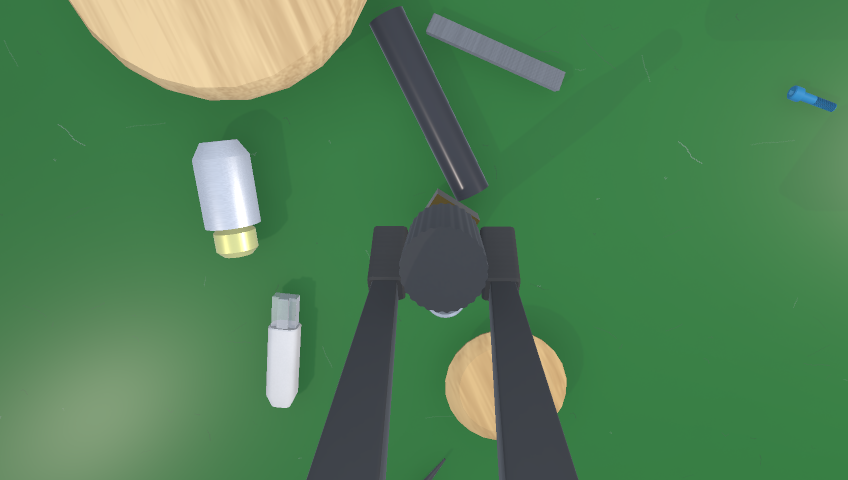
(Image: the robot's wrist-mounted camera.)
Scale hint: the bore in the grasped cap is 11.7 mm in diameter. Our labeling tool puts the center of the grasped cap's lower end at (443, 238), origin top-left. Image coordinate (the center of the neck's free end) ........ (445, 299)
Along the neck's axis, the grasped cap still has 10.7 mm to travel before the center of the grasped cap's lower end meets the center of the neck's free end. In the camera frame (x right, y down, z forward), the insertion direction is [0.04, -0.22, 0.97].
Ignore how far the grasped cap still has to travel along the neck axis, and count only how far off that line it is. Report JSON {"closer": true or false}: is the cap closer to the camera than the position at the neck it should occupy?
{"closer": true}
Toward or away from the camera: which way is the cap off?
Toward the camera
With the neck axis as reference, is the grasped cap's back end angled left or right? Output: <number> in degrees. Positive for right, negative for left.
0
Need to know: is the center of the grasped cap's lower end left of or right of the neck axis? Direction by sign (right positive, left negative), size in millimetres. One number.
-0.4
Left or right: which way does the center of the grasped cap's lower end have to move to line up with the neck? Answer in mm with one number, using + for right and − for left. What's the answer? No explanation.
0.4
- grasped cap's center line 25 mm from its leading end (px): (443, 265)
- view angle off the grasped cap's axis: 13°
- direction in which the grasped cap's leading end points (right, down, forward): [0.04, -0.22, 0.97]
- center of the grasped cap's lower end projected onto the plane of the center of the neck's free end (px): (443, 229)
